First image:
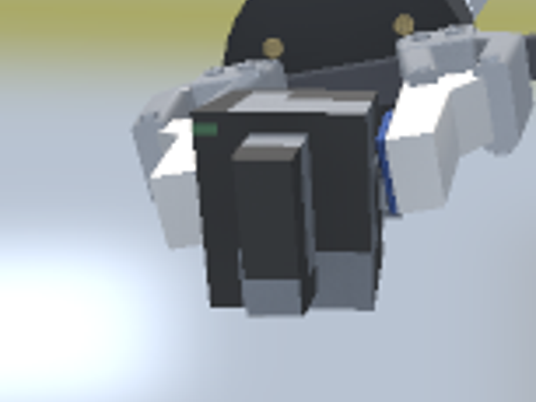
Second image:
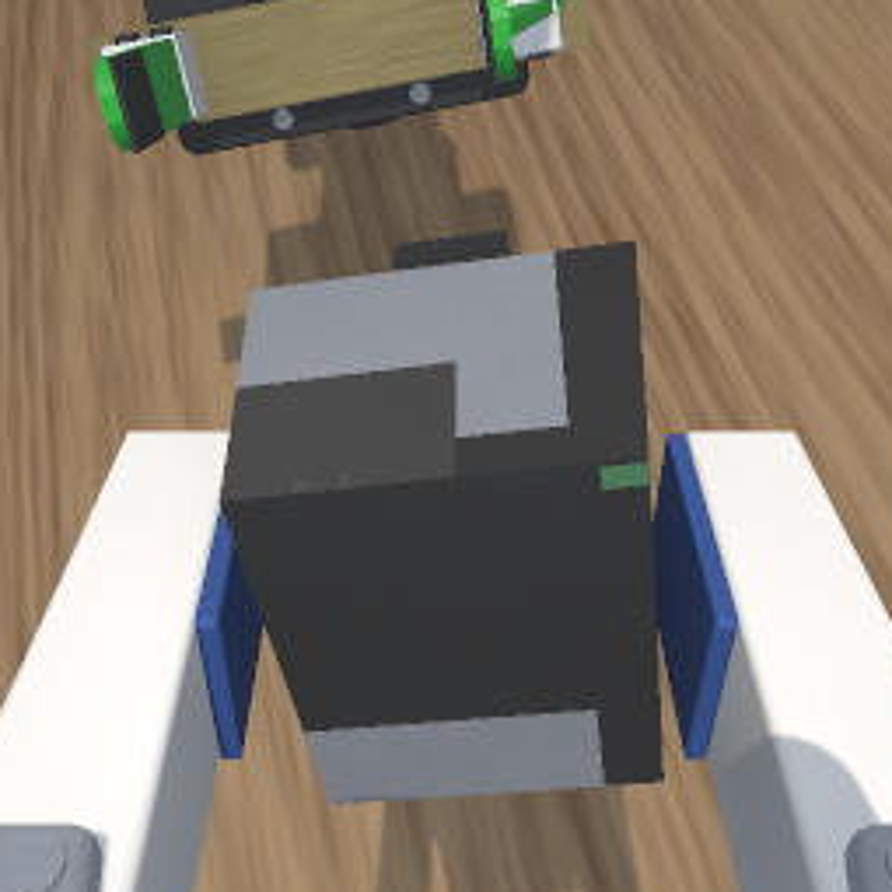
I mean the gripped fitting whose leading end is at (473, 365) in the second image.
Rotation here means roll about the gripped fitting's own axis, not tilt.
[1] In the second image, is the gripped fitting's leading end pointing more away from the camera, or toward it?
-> away
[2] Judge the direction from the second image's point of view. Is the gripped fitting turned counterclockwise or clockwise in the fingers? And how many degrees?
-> counterclockwise, 9°
